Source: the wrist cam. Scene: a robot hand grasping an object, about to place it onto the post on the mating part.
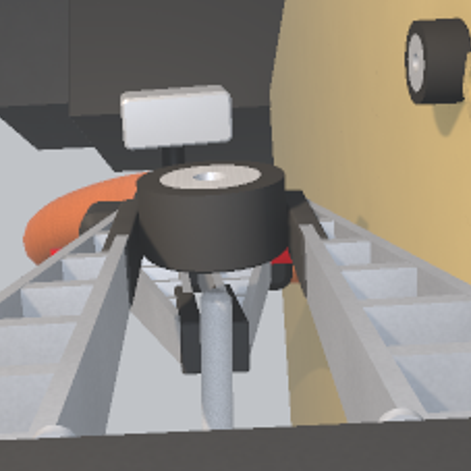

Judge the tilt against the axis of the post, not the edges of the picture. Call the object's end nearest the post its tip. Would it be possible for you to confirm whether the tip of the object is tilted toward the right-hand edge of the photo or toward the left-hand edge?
It is tilted toward the right-hand edge.
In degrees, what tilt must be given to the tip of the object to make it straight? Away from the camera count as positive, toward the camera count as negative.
-6°
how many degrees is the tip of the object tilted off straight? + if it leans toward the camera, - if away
-6°
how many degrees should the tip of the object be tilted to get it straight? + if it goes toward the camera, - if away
+6°
